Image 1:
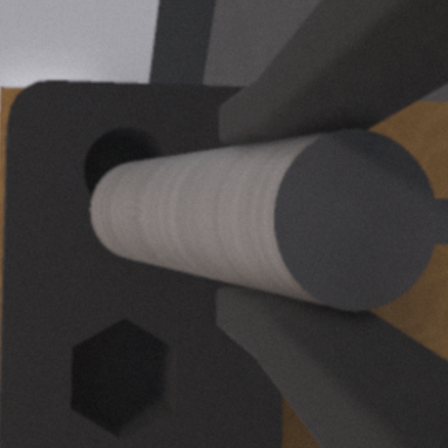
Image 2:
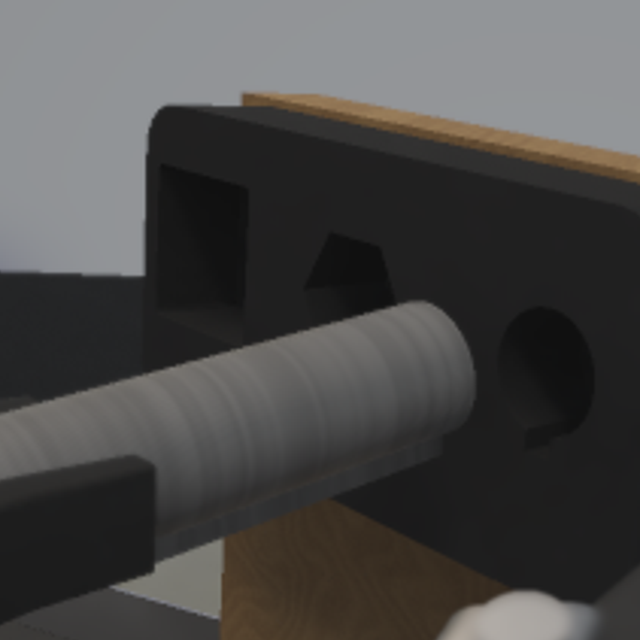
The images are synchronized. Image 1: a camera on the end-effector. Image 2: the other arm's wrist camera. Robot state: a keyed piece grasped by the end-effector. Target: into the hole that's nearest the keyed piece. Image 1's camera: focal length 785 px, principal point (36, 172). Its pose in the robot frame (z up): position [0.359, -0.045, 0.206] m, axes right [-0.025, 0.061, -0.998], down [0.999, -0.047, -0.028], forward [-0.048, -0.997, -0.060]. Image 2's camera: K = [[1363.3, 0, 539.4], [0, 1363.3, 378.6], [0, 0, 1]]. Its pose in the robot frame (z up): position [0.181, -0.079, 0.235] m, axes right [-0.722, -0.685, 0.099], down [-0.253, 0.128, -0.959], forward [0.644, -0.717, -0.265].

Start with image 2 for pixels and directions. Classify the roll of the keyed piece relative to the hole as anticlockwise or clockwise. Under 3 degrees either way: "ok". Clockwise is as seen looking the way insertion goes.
ok
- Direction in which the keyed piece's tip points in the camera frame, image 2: [0.70, -0.25, 0.67]
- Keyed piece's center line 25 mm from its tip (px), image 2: (319, 402)
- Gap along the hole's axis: 19.6 mm
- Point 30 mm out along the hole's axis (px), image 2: (426, 394)
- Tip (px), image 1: (137, 210)
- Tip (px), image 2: (428, 367)
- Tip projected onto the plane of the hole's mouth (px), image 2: (503, 355)
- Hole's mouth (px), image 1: (127, 171)
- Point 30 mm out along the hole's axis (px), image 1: (149, 165)
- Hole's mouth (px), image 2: (544, 373)
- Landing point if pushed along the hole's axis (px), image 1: (124, 210)
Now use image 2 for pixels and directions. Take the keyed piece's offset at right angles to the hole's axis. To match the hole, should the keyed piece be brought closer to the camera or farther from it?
Closer
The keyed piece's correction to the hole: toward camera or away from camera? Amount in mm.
Toward camera, 10.1 mm.
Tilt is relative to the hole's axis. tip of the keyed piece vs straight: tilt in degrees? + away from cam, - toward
-3°
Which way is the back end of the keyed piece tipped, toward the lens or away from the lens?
Away from the lens
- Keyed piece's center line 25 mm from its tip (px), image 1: (172, 212)
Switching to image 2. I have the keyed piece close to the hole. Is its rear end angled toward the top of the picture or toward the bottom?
Bottom
